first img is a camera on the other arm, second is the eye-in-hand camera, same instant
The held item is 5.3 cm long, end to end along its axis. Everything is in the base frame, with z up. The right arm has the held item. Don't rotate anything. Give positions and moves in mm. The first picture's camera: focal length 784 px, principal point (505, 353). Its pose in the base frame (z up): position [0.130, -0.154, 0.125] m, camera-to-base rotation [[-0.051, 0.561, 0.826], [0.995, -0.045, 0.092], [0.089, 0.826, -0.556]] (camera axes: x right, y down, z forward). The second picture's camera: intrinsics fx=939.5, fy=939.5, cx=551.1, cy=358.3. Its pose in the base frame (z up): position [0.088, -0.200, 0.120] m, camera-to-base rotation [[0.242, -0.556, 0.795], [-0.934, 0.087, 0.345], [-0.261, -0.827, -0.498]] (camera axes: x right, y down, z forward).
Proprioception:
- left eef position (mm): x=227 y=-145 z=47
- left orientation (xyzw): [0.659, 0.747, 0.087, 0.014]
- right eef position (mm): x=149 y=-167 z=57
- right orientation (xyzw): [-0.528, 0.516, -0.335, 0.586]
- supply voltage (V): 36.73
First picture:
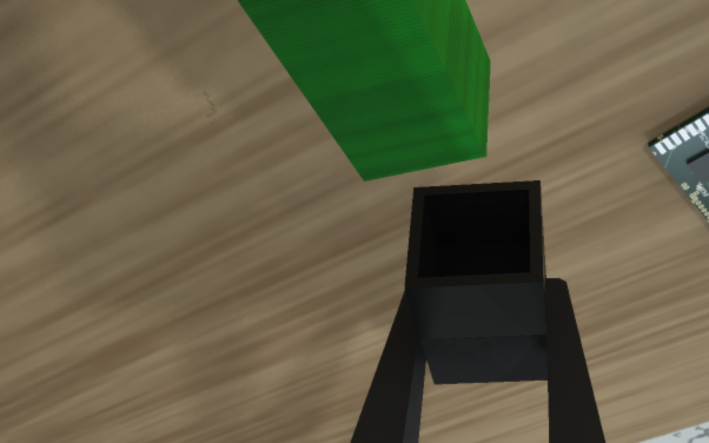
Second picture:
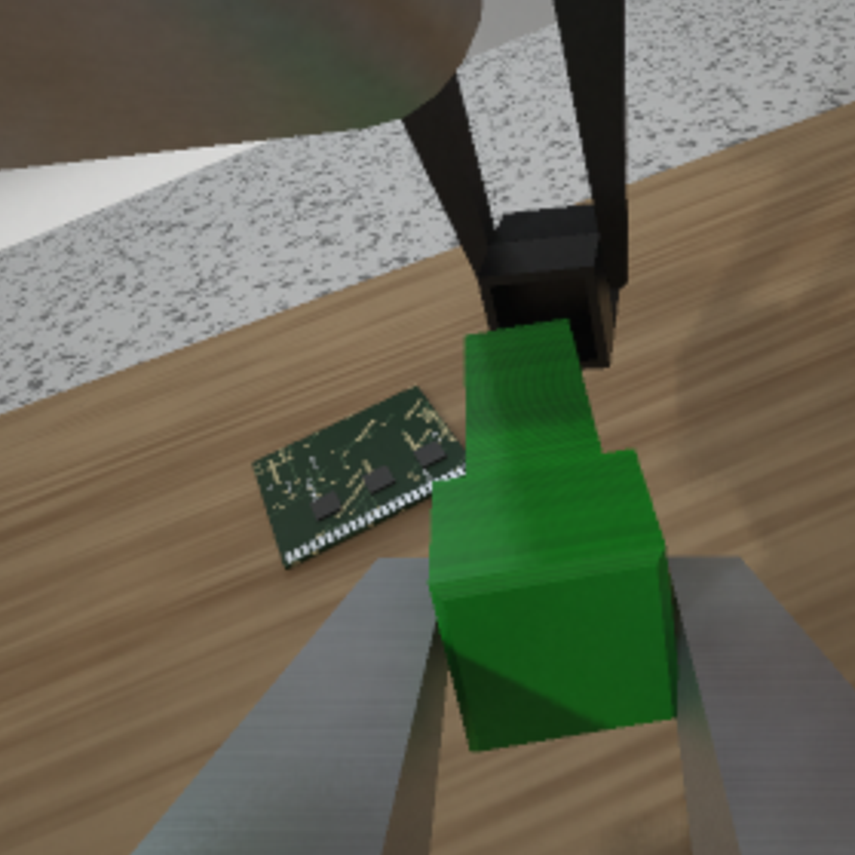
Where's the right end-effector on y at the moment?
-167
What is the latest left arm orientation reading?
[0.659, 0.747, 0.087, 0.014]
